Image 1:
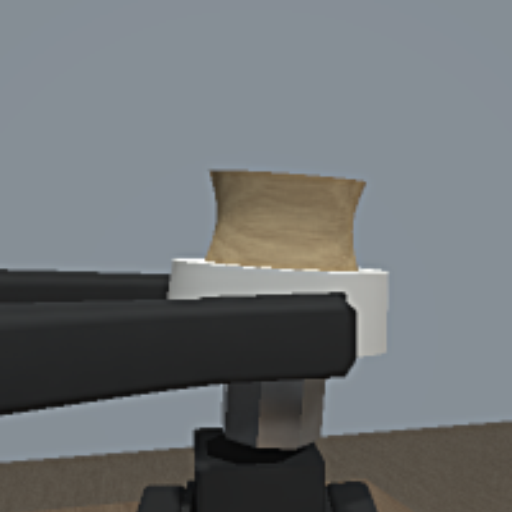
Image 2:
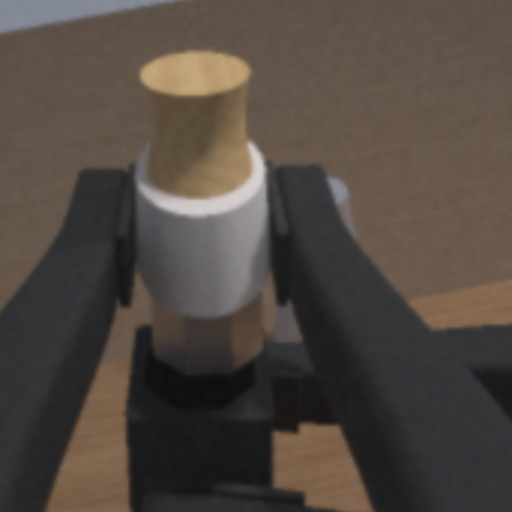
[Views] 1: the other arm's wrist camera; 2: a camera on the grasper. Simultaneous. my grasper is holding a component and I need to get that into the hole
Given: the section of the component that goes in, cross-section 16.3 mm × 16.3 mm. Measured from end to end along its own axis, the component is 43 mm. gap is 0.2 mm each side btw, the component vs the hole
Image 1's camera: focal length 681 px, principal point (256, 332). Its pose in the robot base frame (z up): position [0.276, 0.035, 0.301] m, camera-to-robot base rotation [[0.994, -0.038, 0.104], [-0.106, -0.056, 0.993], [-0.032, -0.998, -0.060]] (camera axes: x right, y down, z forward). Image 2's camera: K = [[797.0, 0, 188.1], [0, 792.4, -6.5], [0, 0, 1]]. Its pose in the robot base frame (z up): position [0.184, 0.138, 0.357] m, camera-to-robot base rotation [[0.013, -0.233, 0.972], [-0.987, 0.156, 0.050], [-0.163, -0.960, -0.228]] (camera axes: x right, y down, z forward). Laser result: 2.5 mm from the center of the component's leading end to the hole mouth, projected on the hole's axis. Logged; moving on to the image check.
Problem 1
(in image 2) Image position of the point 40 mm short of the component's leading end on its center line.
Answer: (195, 90)

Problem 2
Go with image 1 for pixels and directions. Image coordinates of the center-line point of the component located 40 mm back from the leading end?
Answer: (287, 195)

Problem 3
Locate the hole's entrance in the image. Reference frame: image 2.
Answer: (199, 368)

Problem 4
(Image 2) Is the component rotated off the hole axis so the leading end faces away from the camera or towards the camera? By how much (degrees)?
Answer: towards, 5 degrees

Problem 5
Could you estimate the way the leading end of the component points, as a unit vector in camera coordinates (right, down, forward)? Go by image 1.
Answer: [-0.07, 0.98, 0.16]

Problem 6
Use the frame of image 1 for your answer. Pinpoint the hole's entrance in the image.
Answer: (254, 445)

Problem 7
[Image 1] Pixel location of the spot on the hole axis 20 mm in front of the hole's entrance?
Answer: (252, 332)

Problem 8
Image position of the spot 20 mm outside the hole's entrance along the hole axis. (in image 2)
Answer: (196, 250)

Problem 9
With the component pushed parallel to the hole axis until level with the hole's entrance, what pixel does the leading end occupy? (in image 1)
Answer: (269, 447)

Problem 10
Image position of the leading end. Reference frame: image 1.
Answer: (269, 433)

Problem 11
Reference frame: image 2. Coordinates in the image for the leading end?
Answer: (208, 343)

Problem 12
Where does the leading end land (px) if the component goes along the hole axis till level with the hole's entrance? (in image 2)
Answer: (208, 357)

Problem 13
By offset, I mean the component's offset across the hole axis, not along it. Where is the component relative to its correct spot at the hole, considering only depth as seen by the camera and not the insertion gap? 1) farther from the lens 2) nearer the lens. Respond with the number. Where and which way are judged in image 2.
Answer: 1

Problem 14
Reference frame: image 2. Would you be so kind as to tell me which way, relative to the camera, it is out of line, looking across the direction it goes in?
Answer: Away from the camera

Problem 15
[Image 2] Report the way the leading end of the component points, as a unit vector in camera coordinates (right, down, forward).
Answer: [0.05, 0.99, 0.15]
